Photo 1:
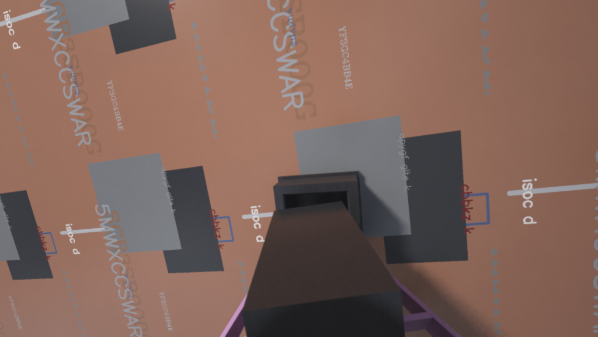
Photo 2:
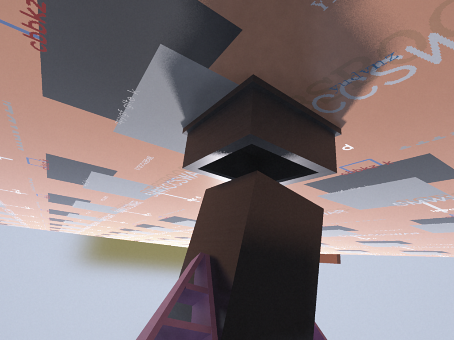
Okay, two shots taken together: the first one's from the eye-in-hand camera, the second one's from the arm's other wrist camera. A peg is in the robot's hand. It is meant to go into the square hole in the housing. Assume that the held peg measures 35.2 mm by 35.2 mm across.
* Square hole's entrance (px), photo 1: (317, 224)
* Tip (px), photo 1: (312, 237)
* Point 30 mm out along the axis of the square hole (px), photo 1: (310, 249)
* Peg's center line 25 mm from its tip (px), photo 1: (315, 262)
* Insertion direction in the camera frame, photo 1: [0.17, -0.16, 0.97]
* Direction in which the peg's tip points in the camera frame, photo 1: [-0.01, -0.14, 0.99]
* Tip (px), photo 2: (261, 198)
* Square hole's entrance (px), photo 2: (255, 170)
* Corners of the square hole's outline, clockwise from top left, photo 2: (200, 169), (251, 145), (315, 172), (258, 187)
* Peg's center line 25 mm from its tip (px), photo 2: (249, 259)
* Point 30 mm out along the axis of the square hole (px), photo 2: (251, 241)
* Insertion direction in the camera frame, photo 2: [0.09, -0.94, 0.34]
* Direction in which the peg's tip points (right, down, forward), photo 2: [0.24, -0.87, 0.43]
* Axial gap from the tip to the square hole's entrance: 12.4 mm
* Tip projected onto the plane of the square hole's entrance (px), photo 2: (262, 170)
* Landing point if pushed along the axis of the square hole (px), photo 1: (314, 228)

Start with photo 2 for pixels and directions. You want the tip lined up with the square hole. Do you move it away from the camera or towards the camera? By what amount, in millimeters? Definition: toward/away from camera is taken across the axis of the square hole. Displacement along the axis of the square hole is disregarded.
0.6 mm away

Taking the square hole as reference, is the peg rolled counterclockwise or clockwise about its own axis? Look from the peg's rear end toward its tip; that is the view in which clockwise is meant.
Counterclockwise

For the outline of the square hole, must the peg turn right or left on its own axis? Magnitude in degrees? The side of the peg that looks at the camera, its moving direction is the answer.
2° right

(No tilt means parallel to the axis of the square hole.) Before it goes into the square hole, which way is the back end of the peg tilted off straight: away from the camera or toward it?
The back end is tilted 7° toward the camera.

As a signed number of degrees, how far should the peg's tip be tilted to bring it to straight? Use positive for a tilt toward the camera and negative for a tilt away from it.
+7°

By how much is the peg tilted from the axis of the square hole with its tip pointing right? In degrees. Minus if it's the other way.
8

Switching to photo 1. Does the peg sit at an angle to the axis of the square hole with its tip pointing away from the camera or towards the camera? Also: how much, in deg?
4° away

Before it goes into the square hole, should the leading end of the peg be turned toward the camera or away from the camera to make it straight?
toward

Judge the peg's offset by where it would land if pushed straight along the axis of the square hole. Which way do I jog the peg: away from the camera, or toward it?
toward

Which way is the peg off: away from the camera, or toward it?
away
